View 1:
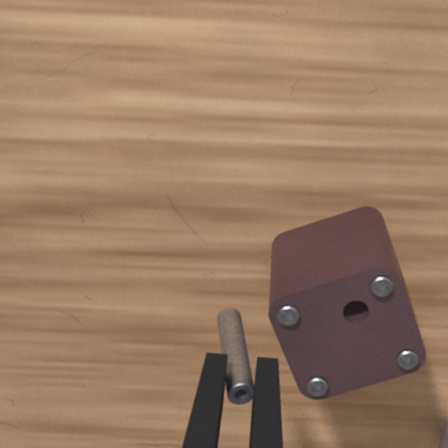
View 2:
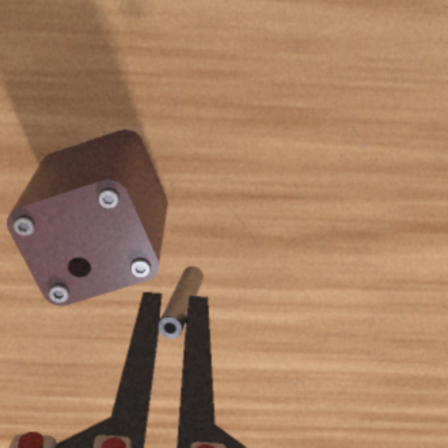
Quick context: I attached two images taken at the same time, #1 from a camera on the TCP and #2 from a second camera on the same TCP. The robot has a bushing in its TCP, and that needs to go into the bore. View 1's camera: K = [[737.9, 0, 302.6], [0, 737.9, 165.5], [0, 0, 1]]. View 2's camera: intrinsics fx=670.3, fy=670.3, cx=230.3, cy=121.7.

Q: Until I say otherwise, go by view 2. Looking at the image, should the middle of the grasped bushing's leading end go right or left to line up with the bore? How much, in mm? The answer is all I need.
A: 34 mm left
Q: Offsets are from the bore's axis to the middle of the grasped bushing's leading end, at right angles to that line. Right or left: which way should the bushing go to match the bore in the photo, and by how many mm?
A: Left, 34 mm
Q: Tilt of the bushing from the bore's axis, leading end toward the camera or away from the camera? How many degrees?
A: 4° away
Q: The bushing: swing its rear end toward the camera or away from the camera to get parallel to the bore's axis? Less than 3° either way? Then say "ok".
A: away
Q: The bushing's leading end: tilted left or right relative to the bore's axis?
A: right
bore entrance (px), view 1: (356, 311)
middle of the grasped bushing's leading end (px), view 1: (228, 317)
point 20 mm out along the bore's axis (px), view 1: (362, 355)
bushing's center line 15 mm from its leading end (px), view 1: (234, 355)
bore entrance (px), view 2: (79, 267)
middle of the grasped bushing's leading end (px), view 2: (193, 276)
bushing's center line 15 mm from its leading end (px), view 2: (181, 301)
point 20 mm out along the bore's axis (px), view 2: (65, 307)
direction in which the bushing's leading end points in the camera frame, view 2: [0.15, -0.24, 0.96]
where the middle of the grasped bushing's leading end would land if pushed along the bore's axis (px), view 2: (193, 268)
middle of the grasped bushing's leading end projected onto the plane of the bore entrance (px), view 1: (230, 310)
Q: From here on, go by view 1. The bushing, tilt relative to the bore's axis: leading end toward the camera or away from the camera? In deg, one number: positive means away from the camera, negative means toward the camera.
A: -6
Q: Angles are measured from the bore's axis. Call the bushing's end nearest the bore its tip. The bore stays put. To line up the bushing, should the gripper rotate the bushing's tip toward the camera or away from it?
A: Rotate the tip 6° away from the camera.
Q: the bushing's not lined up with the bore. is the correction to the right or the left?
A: to the right
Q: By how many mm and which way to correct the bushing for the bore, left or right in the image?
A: 34 mm right
